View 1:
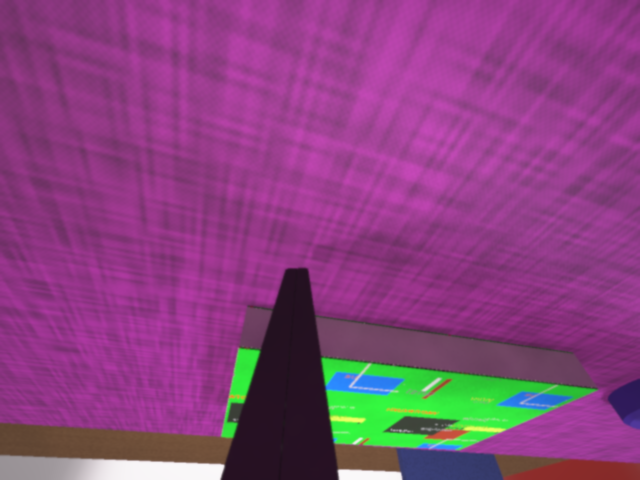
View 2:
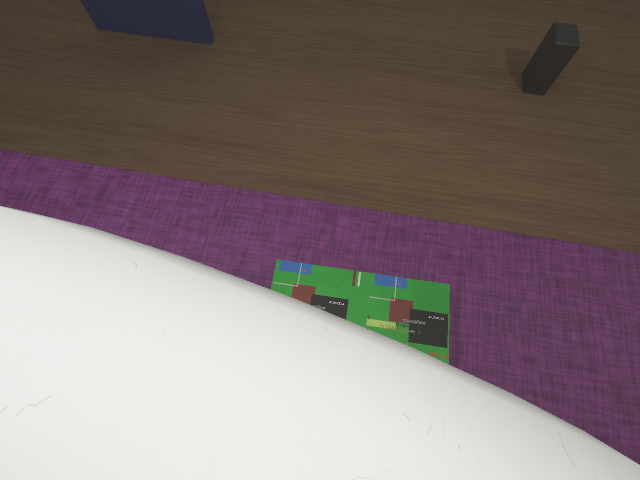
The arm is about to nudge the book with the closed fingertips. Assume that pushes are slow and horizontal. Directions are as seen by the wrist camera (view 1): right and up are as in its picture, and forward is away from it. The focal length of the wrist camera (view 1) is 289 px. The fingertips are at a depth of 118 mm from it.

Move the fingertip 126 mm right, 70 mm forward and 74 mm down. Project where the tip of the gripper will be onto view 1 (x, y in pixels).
(498, 373)

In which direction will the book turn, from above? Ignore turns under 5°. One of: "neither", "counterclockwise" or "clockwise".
clockwise
